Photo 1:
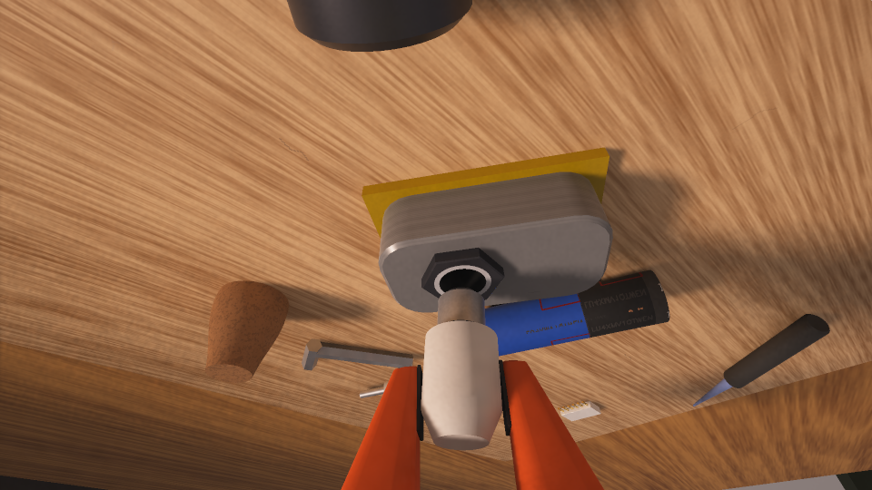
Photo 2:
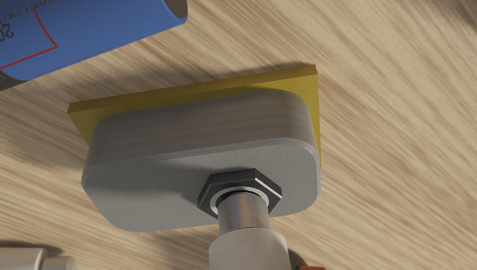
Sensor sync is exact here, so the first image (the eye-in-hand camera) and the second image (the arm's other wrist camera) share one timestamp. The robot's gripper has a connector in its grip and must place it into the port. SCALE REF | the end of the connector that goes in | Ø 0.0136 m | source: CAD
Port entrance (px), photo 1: (462, 283)
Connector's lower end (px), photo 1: (461, 296)
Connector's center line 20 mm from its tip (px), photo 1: (461, 359)
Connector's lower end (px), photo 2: (241, 202)
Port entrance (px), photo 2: (239, 203)
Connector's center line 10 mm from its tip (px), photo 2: (245, 234)
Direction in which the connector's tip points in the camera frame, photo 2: [-0.10, -0.73, 0.68]
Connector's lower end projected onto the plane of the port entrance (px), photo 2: (240, 196)
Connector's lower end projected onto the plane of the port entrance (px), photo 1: (460, 290)
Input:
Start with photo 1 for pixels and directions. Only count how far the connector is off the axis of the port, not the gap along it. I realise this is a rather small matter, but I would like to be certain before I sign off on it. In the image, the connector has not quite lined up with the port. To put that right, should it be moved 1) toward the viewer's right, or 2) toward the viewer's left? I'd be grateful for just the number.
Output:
1
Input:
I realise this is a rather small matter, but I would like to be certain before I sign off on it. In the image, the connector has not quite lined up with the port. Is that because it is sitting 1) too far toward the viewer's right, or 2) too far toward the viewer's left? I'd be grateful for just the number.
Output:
2
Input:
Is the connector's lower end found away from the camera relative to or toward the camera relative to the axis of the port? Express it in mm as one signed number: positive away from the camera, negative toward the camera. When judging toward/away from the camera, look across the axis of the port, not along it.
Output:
3.7
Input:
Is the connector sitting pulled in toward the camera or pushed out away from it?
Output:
Pushed out away from the camera, 3.7 mm.
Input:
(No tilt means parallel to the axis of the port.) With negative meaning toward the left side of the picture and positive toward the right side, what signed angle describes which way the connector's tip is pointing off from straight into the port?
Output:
+3.8°
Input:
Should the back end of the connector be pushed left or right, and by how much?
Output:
Right, 3.8°
